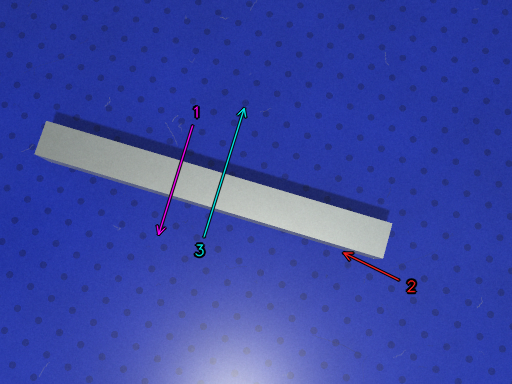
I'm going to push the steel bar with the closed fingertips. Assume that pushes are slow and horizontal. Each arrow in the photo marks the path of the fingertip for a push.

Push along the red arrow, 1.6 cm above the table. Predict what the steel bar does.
It slides along with almost no turn.
